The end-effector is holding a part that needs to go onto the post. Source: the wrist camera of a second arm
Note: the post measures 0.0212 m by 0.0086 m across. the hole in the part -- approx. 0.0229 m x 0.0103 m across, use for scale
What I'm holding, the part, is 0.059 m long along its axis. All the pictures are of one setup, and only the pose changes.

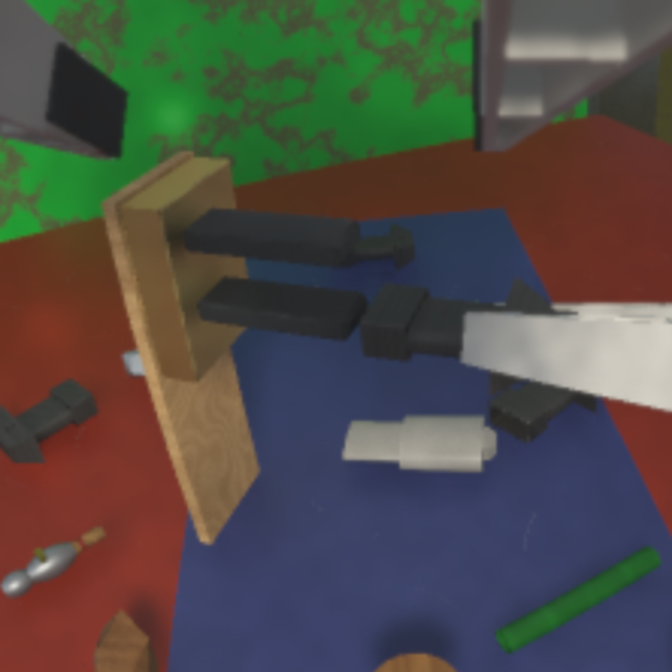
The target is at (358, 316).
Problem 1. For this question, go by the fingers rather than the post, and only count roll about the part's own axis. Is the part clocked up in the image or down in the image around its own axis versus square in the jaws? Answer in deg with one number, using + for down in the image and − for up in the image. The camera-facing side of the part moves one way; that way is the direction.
+27

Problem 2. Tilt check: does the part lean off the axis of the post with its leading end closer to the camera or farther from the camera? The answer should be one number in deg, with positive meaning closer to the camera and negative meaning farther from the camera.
0

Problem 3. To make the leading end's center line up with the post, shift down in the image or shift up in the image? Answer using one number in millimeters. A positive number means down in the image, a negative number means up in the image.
+0.1

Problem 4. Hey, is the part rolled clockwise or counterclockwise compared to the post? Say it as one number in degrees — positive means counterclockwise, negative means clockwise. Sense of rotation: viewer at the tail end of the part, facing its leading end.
0

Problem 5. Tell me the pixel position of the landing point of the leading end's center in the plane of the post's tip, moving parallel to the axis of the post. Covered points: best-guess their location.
(358, 316)

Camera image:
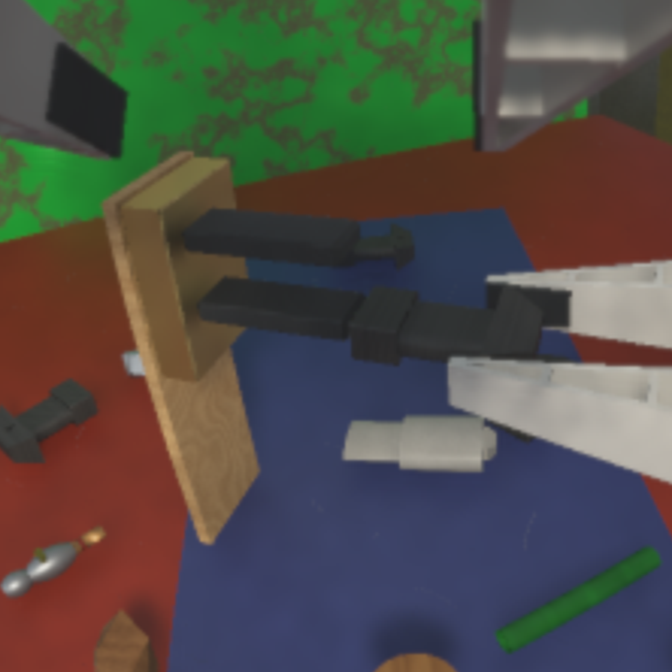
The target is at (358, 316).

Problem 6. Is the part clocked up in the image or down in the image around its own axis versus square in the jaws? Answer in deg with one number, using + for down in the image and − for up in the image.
0

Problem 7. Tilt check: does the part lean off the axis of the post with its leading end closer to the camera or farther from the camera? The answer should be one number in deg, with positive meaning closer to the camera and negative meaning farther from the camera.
+3

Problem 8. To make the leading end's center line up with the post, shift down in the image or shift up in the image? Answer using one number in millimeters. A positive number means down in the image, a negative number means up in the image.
-1.3

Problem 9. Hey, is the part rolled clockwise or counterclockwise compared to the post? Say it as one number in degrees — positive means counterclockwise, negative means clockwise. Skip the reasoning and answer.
0

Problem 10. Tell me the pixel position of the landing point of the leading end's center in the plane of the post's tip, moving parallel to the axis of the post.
(355, 320)

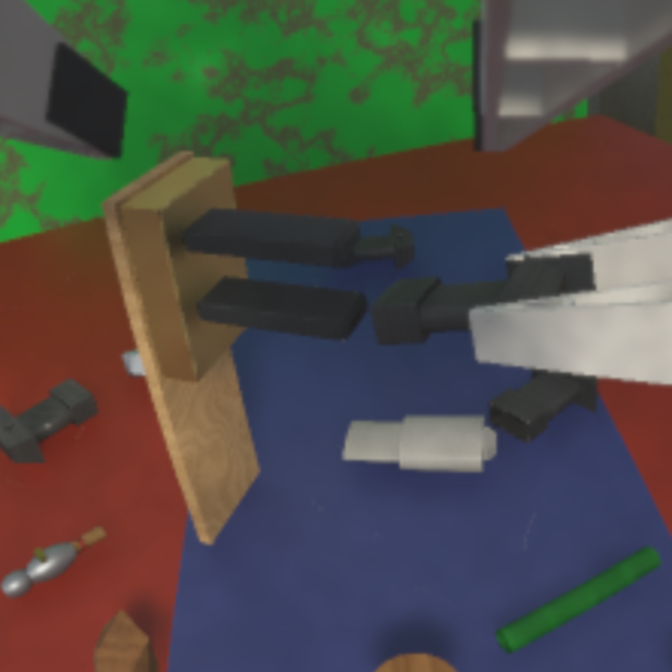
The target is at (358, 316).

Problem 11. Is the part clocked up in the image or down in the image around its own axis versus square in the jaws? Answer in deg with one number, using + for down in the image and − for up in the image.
0

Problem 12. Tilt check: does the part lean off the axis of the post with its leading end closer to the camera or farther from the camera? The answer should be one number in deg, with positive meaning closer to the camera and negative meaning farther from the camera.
-5

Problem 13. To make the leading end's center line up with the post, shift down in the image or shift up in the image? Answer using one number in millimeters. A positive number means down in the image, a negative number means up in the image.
+3.1

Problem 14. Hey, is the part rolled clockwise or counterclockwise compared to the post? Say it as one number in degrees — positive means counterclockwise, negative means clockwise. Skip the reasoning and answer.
-10

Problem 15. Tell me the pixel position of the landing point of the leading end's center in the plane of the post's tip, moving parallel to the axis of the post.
(357, 307)

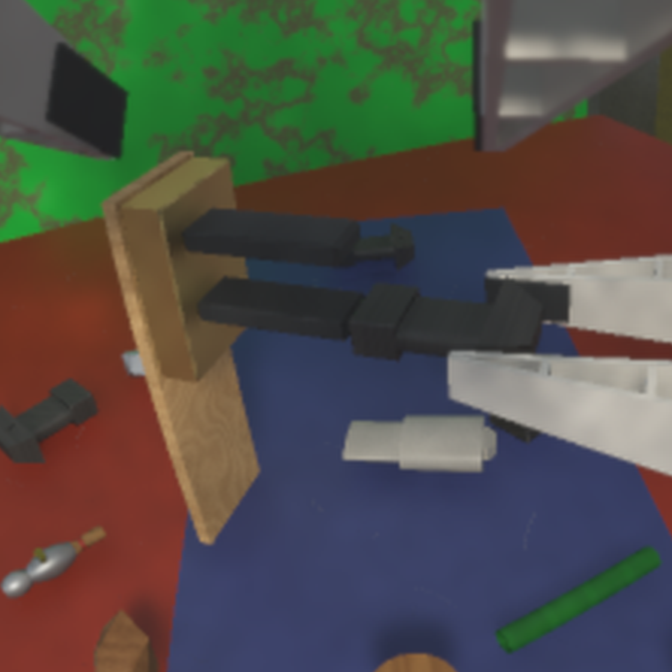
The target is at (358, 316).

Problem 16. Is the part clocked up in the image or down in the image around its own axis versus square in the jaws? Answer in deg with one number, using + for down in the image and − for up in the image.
0

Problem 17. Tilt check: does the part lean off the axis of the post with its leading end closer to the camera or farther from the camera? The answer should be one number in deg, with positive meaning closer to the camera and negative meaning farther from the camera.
0

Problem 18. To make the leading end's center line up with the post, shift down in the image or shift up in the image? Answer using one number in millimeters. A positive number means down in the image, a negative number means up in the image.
0.0

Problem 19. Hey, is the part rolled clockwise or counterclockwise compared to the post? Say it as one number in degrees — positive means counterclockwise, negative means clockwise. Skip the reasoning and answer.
0

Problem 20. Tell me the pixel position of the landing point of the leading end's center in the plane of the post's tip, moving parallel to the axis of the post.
(358, 316)

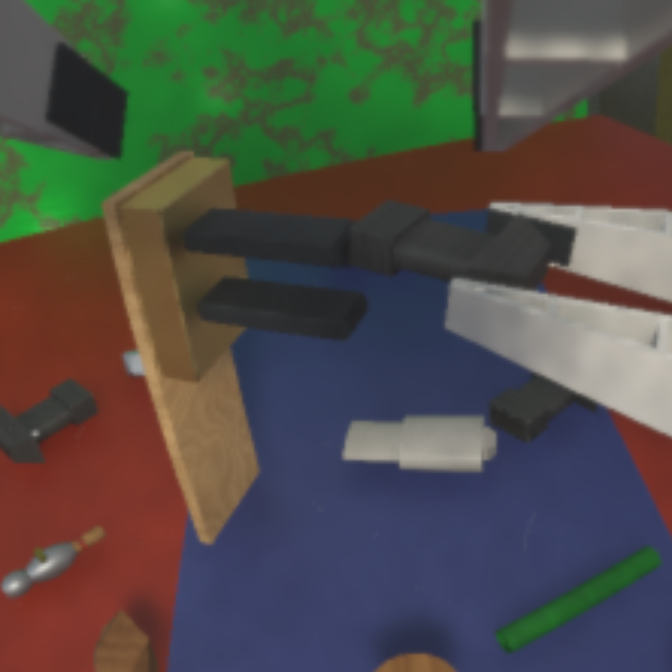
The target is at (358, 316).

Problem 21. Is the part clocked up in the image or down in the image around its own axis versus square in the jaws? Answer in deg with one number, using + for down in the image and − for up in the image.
-4

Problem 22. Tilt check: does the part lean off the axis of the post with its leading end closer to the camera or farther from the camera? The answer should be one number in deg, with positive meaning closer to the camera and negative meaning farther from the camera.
-5

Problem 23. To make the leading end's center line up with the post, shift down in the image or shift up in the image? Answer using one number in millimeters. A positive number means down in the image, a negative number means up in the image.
+29.1

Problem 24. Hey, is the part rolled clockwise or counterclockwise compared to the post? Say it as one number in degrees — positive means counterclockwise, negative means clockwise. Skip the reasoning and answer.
-2

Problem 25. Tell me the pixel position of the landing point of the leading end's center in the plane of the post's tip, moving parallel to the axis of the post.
(359, 230)

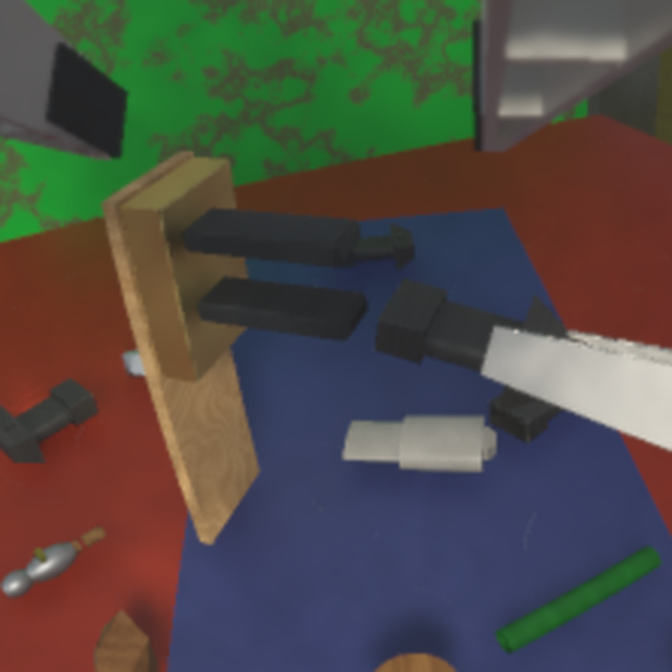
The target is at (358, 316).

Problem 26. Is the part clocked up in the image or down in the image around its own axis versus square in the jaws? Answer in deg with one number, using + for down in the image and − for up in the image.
+31

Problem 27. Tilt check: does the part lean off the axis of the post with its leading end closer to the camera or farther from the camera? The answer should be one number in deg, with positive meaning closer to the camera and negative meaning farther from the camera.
+6

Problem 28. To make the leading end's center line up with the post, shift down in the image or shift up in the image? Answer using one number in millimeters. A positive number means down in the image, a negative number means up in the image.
+2.5

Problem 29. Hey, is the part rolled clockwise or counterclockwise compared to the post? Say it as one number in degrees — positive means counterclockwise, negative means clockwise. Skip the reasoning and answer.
+1

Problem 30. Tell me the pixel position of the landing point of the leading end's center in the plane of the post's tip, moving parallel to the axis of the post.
(358, 309)

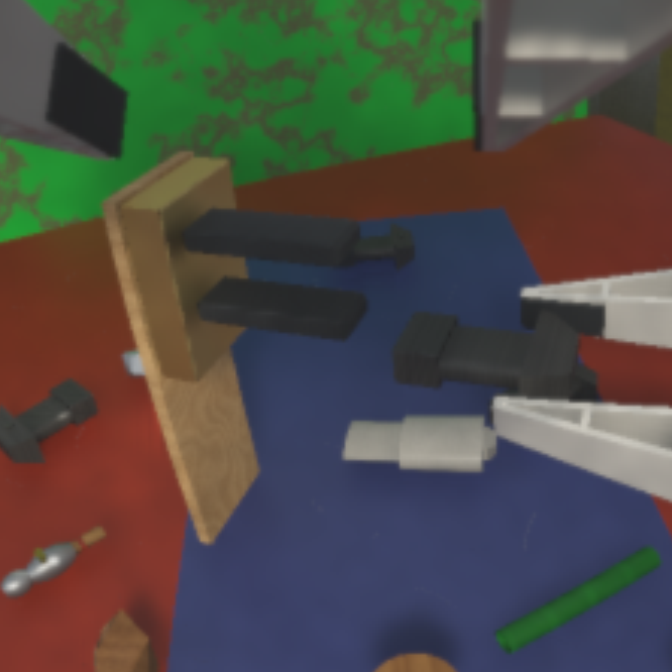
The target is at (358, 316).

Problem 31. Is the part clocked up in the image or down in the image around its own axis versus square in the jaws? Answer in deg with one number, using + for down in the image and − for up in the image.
-15

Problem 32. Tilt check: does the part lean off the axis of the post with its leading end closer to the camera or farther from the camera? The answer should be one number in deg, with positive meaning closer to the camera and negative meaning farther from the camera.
0

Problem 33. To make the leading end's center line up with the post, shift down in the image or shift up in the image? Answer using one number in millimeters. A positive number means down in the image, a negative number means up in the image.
-8.0

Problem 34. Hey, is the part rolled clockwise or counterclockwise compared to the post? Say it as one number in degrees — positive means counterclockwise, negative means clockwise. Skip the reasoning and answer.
-1

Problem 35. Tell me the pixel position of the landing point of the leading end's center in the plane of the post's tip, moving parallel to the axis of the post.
(365, 340)
